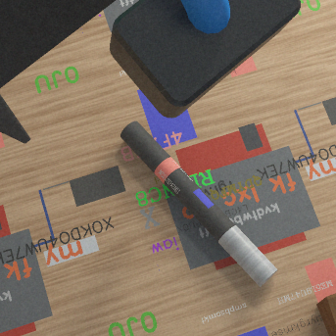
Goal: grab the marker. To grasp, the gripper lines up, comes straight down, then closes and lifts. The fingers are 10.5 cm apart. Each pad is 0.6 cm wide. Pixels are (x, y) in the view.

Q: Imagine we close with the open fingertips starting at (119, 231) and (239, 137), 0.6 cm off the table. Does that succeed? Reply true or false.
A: true
